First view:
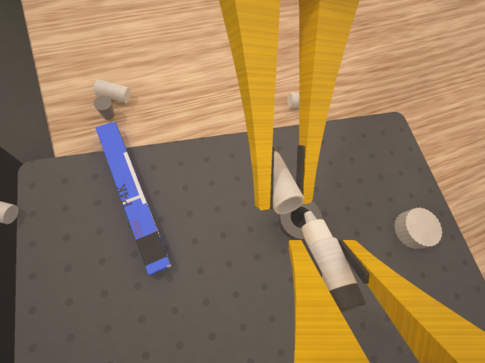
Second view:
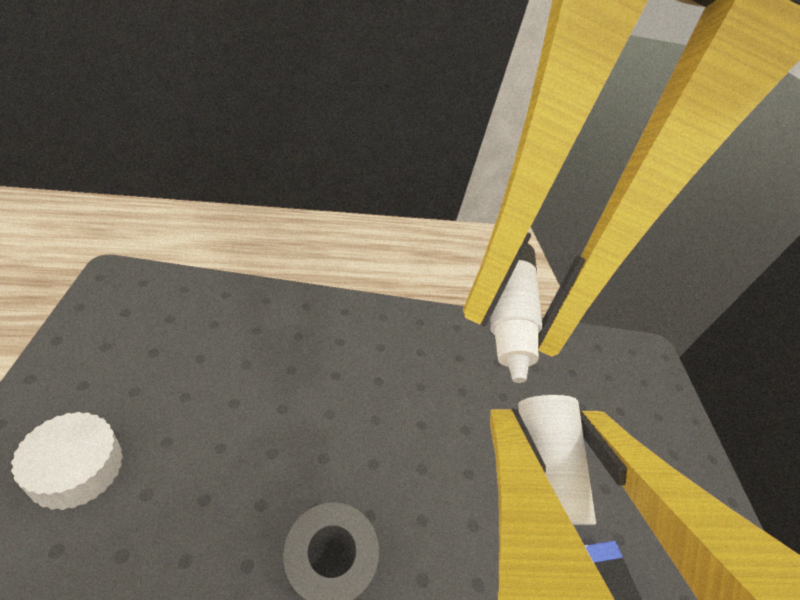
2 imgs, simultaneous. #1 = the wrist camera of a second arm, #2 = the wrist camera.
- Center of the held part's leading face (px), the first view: (289, 205)
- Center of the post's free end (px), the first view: (307, 213)
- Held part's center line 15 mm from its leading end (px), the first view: (279, 184)
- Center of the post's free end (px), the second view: (519, 380)
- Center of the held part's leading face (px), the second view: (547, 402)
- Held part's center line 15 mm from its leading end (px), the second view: (553, 451)
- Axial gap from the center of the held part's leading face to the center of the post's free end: 6.5 mm
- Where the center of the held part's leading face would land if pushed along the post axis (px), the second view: (545, 383)
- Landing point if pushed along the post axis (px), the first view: (293, 215)

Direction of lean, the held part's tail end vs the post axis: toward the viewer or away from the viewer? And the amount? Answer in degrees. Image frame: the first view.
3° away

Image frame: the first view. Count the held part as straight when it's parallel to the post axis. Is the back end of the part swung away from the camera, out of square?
Yes

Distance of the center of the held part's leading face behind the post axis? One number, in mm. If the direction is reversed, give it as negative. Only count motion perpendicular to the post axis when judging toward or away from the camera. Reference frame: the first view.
-4.0
